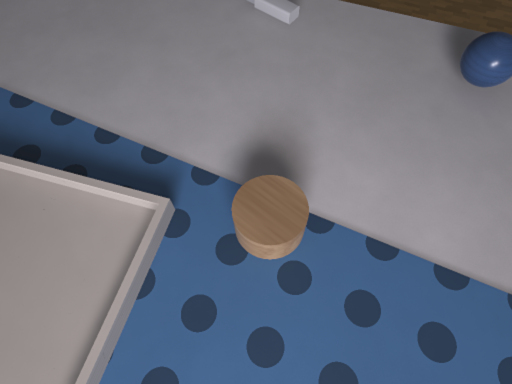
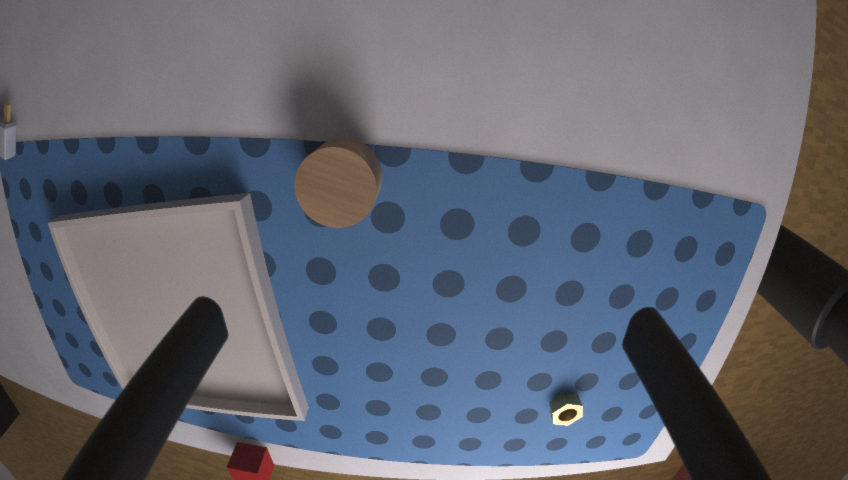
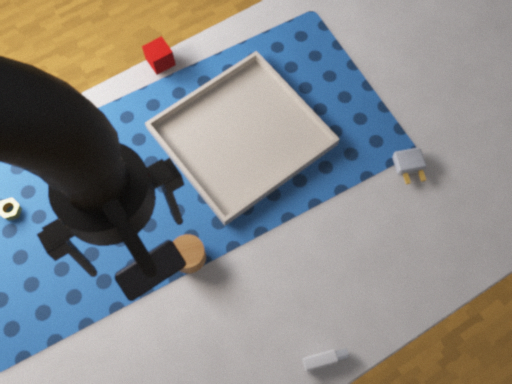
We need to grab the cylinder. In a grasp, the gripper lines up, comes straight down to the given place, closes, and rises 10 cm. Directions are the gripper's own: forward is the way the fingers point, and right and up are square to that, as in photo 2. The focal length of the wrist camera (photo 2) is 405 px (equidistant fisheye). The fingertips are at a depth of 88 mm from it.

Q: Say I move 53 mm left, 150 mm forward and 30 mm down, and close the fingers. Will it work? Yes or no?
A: No
